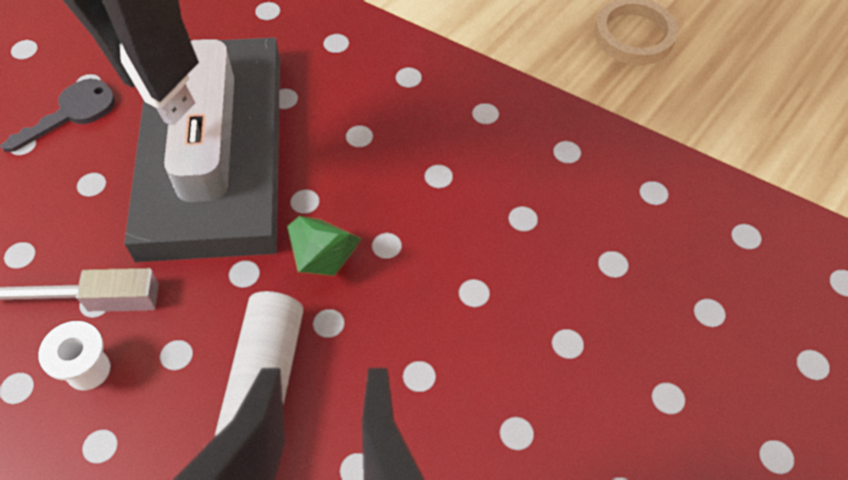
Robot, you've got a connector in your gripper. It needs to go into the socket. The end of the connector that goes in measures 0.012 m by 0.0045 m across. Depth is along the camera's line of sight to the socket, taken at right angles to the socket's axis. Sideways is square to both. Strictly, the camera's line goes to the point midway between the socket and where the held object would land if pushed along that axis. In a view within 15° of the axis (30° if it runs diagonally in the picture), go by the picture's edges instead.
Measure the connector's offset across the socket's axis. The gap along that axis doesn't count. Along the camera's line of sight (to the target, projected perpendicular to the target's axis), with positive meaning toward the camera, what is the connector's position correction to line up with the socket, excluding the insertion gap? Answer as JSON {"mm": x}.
{"mm": -1}
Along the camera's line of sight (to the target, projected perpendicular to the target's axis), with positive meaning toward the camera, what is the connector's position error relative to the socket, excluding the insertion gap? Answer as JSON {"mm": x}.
{"mm": 1}
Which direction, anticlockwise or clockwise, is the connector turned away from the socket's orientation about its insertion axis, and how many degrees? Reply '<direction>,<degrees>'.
clockwise,38.1
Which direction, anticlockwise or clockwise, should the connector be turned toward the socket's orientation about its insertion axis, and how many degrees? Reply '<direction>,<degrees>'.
anticlockwise,38.1
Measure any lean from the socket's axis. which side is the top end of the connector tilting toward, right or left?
left
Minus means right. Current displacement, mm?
3 mm
